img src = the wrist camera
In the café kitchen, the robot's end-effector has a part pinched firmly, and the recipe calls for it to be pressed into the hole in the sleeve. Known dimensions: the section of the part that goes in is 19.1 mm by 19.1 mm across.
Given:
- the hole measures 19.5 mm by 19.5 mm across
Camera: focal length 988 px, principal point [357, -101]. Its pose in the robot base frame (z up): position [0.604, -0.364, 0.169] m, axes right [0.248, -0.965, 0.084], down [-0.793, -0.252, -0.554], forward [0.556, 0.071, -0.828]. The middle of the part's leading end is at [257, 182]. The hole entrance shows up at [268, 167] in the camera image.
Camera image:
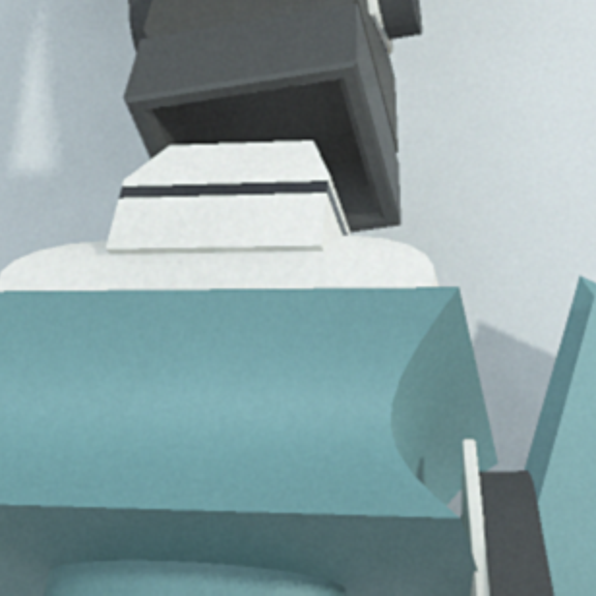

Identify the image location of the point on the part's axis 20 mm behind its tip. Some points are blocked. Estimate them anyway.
[224, 393]
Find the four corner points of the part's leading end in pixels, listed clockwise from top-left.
[169, 146], [312, 141], [339, 216], [209, 219]
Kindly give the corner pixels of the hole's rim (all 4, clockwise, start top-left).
[150, 113], [338, 84], [377, 217], [205, 241]
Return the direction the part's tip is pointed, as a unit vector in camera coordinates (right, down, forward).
[0.07, -0.69, 0.72]
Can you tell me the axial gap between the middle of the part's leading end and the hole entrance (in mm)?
5 mm
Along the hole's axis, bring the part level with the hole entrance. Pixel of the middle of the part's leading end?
[261, 148]
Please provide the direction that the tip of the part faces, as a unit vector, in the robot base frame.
[0.97, 0.16, -0.20]
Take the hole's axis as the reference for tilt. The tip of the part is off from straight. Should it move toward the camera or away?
away
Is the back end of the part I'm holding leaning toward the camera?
No.
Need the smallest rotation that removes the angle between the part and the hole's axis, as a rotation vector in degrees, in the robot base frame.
[-2, 13, 2]
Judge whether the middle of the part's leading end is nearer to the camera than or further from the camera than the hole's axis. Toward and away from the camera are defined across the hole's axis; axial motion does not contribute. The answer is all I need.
Nearer
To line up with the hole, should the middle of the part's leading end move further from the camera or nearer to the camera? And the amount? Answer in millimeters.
Further, 3 mm
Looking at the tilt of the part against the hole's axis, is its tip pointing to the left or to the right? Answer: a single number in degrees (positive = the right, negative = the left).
2
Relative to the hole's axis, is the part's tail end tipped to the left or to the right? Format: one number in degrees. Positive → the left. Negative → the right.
2
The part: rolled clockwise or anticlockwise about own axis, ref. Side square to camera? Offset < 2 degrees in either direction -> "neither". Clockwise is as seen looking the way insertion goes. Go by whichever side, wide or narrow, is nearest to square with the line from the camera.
Anticlockwise
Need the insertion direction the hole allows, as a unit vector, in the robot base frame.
[0.89, 0.19, -0.42]
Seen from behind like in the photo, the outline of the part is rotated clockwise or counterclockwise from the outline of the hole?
clockwise
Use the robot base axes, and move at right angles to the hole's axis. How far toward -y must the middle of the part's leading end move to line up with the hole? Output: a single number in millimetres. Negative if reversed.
1
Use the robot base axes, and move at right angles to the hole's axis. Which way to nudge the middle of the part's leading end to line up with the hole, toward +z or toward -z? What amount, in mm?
-z, 2 mm
